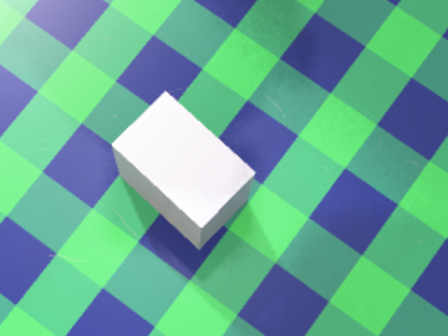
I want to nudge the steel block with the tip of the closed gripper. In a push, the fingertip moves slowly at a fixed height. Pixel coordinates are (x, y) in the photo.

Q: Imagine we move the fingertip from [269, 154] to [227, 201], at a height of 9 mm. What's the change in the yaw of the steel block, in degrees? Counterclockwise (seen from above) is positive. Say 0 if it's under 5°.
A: -25
